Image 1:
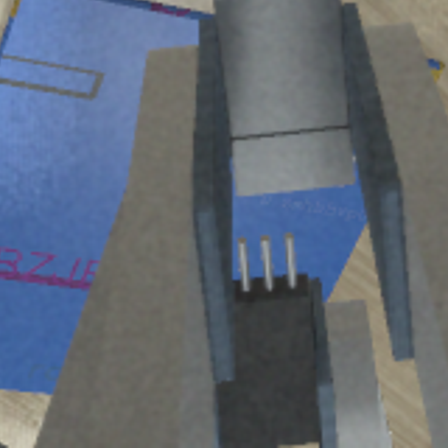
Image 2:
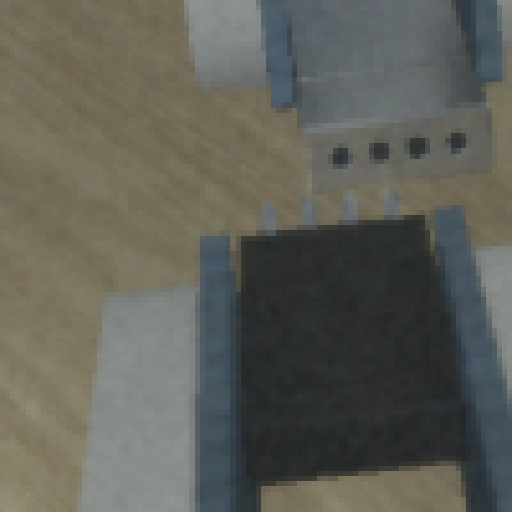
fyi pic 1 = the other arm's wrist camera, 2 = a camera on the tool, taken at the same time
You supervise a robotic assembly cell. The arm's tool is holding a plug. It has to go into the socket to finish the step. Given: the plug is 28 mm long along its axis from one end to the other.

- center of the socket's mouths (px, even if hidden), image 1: (294, 177)
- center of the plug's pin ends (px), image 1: (253, 239)
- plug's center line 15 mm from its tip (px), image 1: (263, 350)
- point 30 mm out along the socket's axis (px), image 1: (316, 391)
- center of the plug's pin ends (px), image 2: (328, 202)
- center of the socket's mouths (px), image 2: (399, 151)
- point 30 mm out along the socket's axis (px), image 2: (459, 408)
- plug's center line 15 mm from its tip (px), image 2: (342, 322)
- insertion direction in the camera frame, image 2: [-0.09, -0.27, 0.96]
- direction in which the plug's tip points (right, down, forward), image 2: [-0.07, -0.25, 0.97]
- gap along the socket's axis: 6.9 mm
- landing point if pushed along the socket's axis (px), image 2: (320, 152)
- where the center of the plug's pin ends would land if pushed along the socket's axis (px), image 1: (247, 186)

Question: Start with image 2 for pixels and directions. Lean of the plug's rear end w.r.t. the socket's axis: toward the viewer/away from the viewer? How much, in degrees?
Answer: toward, 2°

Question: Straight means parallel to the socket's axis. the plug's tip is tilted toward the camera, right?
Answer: no

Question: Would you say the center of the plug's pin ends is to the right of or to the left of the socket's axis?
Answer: left

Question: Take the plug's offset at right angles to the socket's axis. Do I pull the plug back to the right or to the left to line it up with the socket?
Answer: right

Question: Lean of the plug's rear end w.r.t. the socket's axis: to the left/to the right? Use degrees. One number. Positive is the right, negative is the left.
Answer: -1

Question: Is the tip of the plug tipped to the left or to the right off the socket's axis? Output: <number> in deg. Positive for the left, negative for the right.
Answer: -1
